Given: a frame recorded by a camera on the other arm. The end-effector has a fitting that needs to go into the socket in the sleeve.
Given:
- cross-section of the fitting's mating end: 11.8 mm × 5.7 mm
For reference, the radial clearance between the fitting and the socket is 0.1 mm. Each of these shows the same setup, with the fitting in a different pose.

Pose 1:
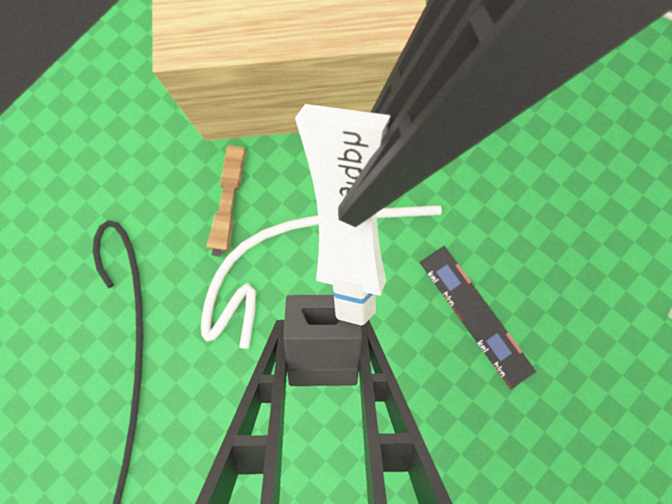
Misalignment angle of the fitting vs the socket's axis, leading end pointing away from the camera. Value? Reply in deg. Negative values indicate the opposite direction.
0
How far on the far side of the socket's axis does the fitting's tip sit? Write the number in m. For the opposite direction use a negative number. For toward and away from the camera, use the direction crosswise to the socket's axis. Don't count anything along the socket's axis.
-0.0009
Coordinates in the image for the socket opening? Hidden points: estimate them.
(322, 315)

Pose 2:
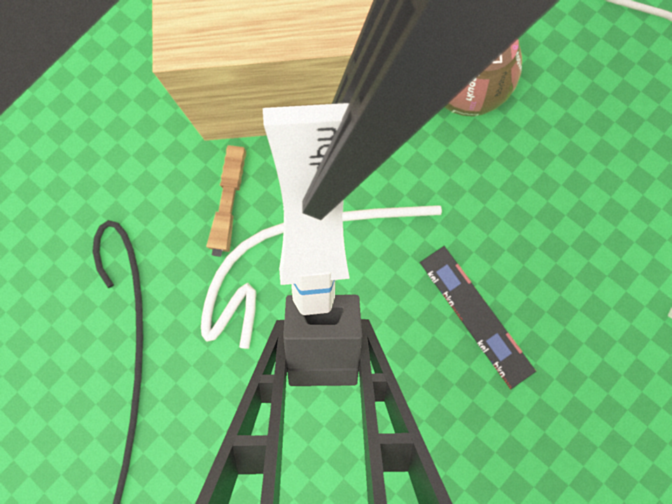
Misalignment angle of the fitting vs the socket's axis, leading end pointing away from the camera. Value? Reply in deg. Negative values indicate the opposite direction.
4
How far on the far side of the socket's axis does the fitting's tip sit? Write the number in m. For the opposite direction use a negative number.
0.0001
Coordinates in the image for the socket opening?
(322, 315)

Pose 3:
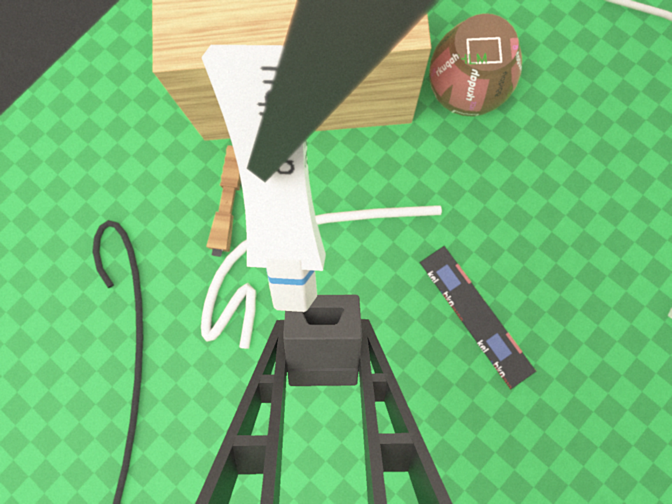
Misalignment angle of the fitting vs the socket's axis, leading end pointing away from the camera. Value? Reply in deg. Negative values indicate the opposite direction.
-3
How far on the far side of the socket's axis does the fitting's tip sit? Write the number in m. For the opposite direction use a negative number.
-0.0077
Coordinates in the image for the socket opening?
(322, 315)

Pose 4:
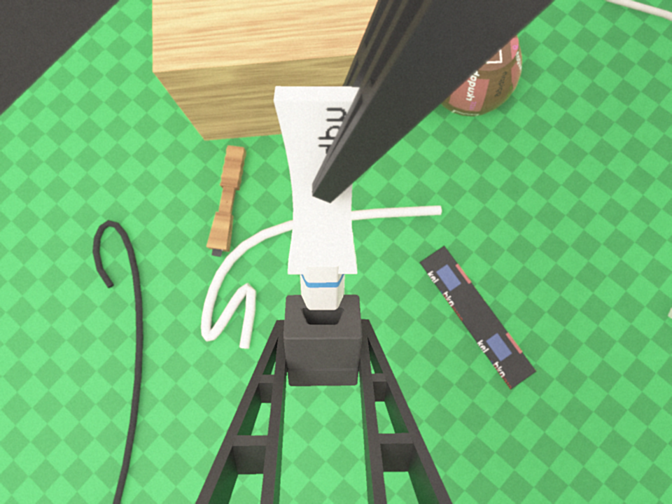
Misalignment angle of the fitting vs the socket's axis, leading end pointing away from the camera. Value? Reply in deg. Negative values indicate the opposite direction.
0
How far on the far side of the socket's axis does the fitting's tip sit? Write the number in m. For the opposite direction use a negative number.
0.0000
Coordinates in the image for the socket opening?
(322, 315)

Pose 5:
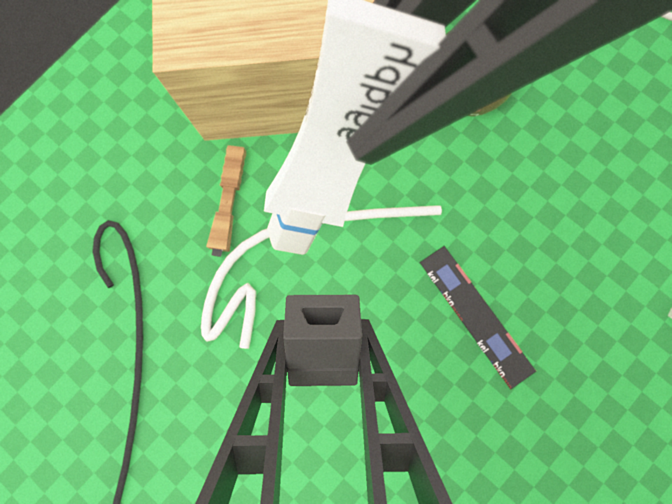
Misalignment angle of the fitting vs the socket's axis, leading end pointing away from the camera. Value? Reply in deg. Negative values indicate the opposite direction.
15
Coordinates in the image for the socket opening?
(322, 315)

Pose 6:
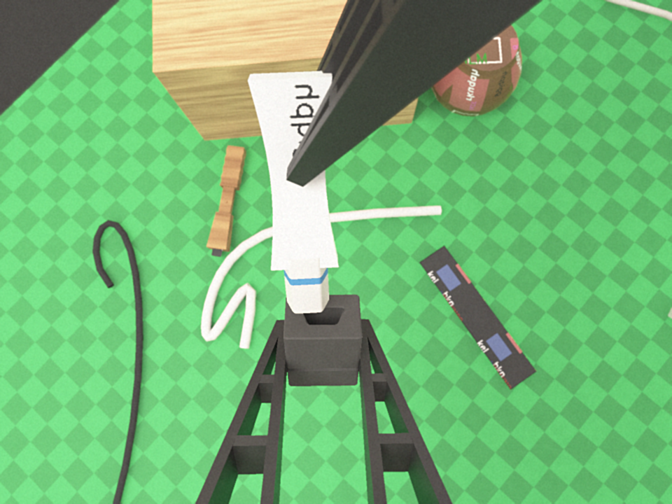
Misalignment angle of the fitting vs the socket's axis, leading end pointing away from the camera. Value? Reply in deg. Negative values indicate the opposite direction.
-14
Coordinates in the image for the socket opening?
(322, 315)

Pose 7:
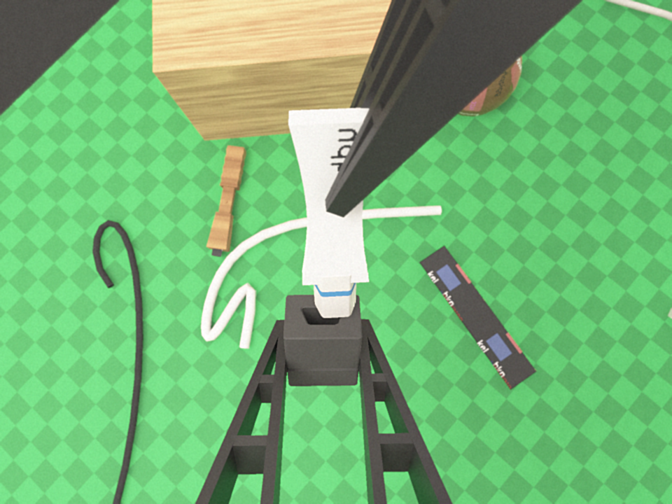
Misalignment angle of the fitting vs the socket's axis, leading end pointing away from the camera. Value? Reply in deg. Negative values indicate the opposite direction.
0
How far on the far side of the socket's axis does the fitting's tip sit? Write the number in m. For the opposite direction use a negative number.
0.0018
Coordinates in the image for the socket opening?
(322, 315)

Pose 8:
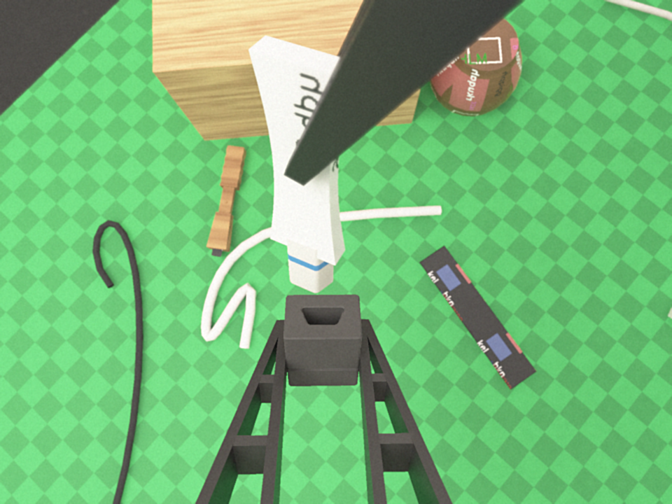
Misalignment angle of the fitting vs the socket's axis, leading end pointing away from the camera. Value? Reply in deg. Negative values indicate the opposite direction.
5
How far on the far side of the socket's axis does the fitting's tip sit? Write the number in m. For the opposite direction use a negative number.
-0.0007
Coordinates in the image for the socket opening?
(322, 315)
